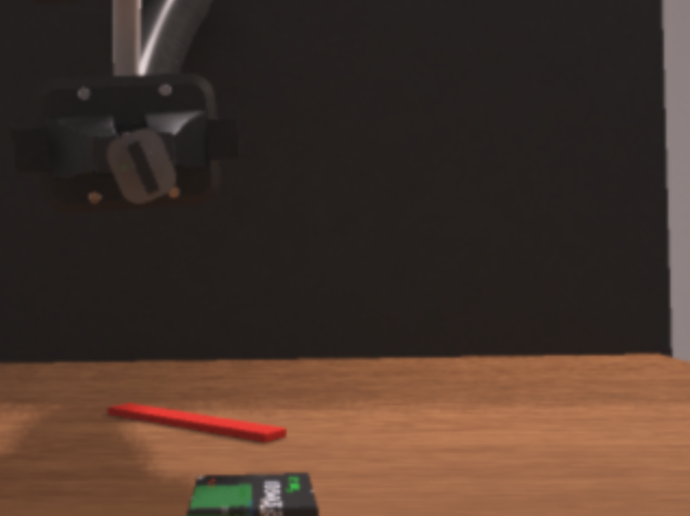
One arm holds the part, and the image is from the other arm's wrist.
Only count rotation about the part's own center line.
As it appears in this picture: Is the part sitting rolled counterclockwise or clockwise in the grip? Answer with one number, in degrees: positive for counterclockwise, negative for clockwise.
18
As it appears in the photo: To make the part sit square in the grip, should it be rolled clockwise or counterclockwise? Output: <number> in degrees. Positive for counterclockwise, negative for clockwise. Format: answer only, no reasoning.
-18
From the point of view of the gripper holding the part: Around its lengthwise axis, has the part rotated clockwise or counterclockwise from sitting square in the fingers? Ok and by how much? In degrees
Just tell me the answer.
18 degrees clockwise
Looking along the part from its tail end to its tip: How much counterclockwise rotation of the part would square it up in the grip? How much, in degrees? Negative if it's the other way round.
18
